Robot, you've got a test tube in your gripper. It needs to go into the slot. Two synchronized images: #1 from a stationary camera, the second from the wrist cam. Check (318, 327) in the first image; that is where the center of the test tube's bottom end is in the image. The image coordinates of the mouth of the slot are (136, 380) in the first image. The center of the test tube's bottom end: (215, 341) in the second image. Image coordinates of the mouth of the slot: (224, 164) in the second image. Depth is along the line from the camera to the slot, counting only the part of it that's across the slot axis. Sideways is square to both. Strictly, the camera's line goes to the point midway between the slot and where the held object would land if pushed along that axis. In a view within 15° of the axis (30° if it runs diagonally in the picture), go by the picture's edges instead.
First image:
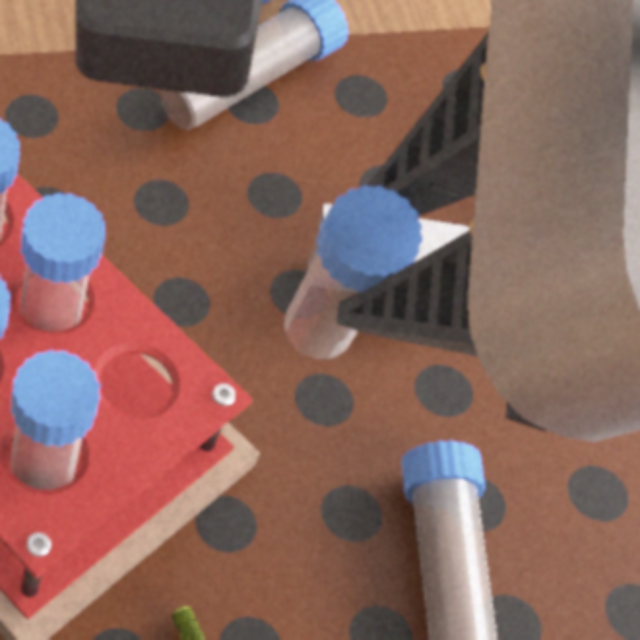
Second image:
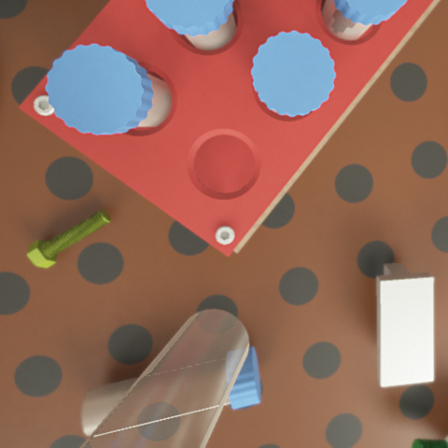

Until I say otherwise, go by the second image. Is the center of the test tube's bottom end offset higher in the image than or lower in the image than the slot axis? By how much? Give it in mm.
40.4 mm lower

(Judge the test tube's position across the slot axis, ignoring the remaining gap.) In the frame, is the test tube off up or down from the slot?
down

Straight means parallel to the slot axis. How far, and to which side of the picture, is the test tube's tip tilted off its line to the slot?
10.6° to the right

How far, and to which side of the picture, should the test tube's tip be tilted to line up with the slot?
10.6° to the left
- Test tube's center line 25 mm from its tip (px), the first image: (338, 292)
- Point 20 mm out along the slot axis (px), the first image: (146, 344)
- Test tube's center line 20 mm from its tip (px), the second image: (185, 388)
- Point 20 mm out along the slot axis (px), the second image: (217, 170)
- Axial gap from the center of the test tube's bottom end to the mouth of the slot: 41.3 mm
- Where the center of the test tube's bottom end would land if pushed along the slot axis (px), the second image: (229, 284)
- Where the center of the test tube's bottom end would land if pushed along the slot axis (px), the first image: (287, 404)
